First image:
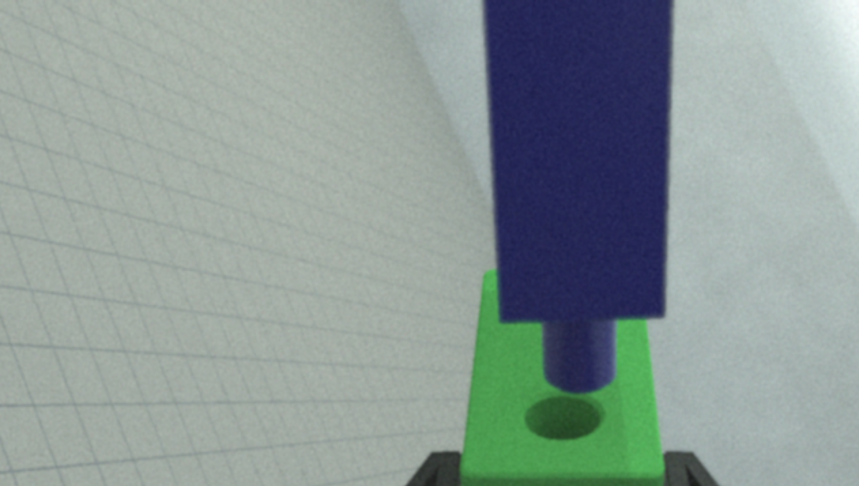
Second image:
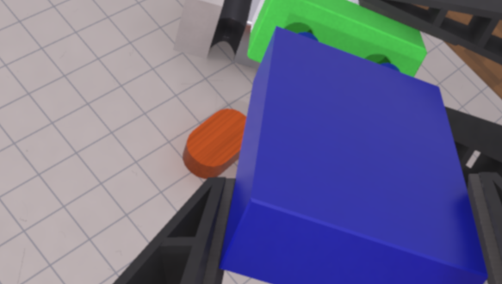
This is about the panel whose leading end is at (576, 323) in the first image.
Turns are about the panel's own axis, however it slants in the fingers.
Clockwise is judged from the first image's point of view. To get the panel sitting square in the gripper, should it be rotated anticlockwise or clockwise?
anticlockwise
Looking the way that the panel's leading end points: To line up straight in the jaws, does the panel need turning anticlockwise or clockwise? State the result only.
anticlockwise
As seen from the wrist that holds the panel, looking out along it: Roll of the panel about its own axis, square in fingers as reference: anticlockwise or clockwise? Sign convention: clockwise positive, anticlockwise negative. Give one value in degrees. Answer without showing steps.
+24.2
